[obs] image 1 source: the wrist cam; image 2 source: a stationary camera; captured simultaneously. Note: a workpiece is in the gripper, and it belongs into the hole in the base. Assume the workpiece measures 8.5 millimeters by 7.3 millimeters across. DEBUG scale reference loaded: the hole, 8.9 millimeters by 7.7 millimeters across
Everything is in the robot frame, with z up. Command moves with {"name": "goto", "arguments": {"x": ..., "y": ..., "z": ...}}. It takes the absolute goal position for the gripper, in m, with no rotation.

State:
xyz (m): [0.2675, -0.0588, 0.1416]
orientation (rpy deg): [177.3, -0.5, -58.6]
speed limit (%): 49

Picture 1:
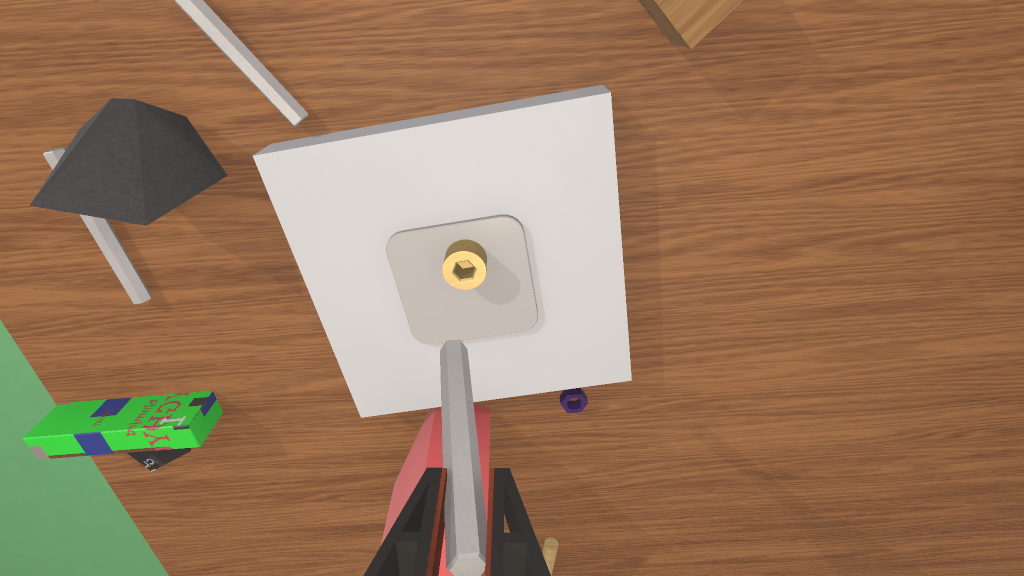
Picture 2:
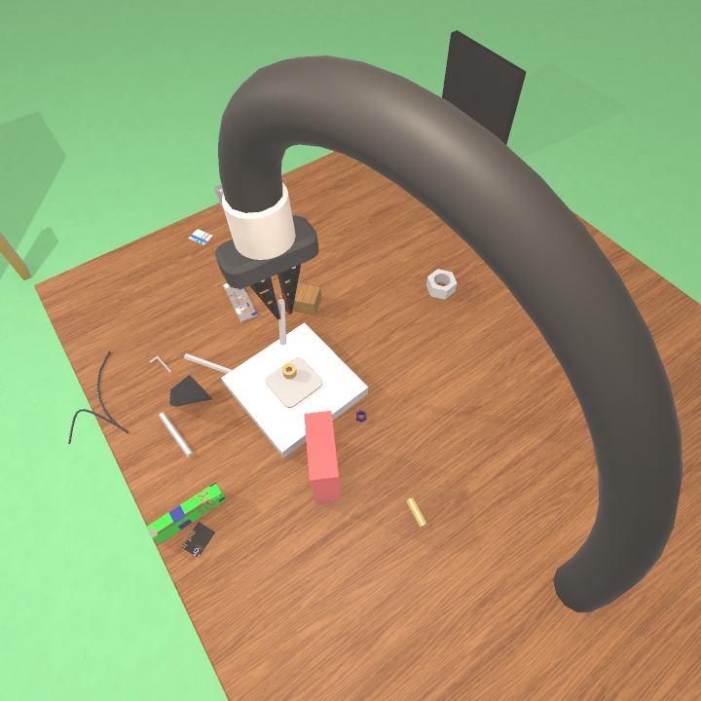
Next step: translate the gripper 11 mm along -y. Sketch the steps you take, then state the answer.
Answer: Now at [0.2675, -0.0588, 0.1416]
Move by [0.0000, -0.0110, 0.0000]
x: 0.2675 + 0.0000 = 0.2675
y: -0.0588 - 0.0110 = -0.0698
z: 0.1416 + 0.0000 = 0.1416
Final answer: {"name": "goto", "arguments": {"x": 0.2675, "y": -0.0698, "z": 0.1416}}
